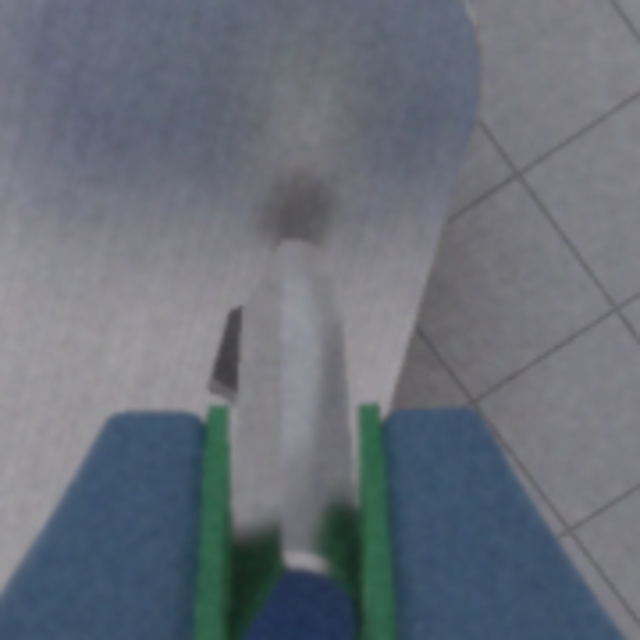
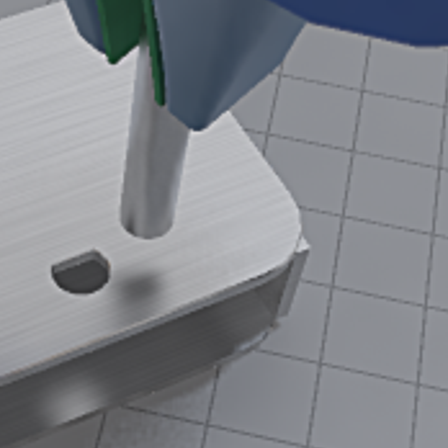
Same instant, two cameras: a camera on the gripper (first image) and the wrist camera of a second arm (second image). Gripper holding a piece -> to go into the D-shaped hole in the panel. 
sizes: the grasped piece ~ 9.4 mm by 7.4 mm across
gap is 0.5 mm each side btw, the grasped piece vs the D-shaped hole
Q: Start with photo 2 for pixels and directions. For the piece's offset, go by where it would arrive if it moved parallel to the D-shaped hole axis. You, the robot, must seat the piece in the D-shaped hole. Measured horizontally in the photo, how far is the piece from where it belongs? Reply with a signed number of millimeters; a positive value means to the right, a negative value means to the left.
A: +10.6 mm
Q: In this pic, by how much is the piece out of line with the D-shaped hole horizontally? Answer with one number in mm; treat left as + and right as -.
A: -10.6 mm
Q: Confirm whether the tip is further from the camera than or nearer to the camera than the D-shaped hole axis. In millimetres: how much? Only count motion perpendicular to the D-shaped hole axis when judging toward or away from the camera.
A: further, 5.5 mm
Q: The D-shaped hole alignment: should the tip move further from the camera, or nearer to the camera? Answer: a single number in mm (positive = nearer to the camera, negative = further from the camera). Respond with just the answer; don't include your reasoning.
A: +5.5
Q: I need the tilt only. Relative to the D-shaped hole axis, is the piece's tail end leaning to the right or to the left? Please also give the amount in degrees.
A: right, 0.7°
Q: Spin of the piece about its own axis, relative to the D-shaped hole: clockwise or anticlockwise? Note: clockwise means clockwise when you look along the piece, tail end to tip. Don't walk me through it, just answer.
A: clockwise
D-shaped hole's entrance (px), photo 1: (251, 357)
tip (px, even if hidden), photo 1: (288, 285)
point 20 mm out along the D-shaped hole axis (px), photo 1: (242, 464)
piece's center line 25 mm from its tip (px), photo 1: (289, 423)
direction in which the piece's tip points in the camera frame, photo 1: [-0.01, -0.19, 0.98]
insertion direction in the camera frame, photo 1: [0.01, -0.19, 0.98]
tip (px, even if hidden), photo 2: (146, 219)
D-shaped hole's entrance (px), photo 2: (80, 270)
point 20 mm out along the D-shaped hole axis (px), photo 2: (84, 194)
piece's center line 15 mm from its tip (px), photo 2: (155, 159)
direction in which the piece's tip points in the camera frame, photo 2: [-0.05, 0.48, 0.88]
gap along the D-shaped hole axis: 8.7 mm
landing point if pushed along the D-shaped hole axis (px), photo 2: (142, 251)
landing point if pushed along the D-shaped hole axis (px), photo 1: (290, 247)
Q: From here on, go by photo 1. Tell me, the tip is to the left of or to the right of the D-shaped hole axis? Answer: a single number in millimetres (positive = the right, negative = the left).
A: +3.0
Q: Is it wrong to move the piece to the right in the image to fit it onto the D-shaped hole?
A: Yes
